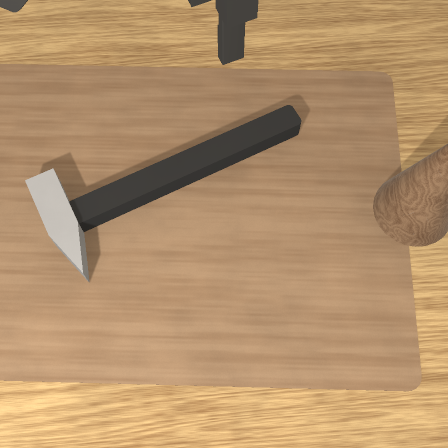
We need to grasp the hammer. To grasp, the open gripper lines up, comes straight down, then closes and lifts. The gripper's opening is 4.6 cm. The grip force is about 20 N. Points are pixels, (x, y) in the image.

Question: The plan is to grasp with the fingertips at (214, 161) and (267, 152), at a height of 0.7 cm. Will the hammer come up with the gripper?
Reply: No.
